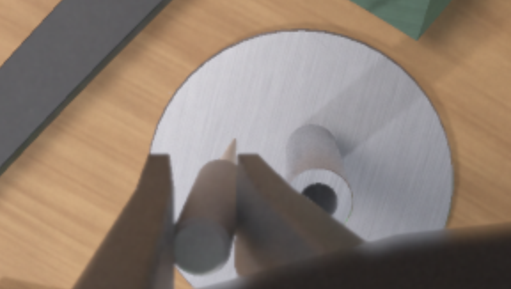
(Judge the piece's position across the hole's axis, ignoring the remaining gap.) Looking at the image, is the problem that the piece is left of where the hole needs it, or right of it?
It's left of it.

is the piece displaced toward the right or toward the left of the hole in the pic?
toward the left

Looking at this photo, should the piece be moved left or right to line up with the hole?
It should be moved right.

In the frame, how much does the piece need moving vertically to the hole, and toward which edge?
16.1 mm, toward the bottom edge

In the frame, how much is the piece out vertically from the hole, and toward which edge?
16.1 mm, toward the top edge

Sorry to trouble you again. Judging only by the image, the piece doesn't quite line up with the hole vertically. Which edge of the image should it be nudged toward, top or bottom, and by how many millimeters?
Bottom, 16.1 mm

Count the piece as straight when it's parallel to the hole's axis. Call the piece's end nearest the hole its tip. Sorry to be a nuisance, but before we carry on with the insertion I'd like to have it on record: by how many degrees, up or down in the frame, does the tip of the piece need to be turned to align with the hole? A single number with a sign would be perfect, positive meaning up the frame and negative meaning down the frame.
-3.3°

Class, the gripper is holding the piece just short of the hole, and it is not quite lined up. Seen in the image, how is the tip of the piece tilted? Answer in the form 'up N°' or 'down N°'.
up 3.3°
